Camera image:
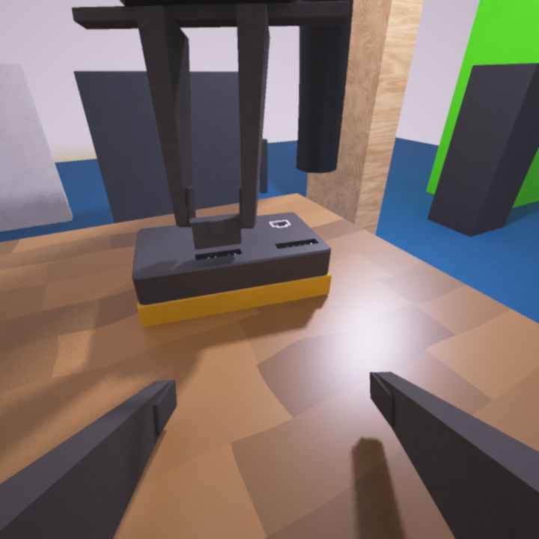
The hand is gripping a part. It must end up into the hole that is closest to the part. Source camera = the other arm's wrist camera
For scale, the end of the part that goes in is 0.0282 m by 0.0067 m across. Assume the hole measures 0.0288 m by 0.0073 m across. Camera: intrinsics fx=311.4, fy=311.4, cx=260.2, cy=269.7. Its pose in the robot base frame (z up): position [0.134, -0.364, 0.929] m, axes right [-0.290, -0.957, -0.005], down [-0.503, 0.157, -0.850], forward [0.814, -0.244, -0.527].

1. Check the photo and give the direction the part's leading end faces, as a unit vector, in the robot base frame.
[0.00, 0.00, -1.00]

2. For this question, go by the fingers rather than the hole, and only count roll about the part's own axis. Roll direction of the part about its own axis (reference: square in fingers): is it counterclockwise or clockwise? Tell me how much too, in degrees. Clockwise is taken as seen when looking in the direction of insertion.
20.0 degrees counterclockwise

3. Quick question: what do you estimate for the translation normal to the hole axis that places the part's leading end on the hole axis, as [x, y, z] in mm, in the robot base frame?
[0.0, 0.0, 0.0]

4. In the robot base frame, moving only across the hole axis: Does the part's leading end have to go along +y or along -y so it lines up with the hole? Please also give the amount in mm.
0.0 mm

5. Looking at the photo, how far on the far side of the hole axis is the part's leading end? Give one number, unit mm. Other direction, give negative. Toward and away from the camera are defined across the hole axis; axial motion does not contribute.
0.0

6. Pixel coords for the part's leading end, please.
(217, 244)

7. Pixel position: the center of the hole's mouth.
(218, 254)

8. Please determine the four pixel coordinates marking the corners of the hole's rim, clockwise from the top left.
(194, 254), (240, 248), (242, 253), (195, 260)

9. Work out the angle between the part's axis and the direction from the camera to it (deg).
63.0

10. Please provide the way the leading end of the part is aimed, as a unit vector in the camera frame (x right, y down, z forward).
[0.00, 0.85, 0.53]

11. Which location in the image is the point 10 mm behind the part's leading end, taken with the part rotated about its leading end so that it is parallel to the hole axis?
(216, 229)

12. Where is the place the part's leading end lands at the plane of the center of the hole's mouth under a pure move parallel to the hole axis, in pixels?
(218, 254)

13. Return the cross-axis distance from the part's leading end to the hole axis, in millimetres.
0.0
